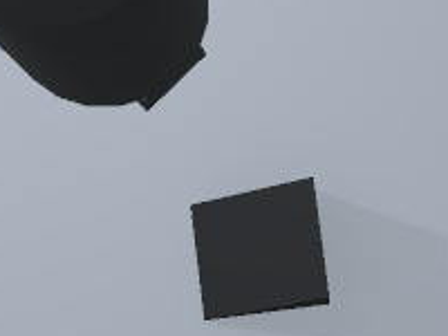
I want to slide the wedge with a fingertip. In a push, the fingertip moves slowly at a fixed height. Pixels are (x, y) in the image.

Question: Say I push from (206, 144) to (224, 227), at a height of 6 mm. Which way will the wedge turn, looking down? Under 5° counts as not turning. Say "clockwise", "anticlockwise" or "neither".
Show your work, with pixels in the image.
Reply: In the image, it goes mostly down.
The center of mass is at (275, 249).
The push's line passes left of the center of mass.
Pushing down, left of the center of mass, turns it counterclockwise.
Answer: anticlockwise
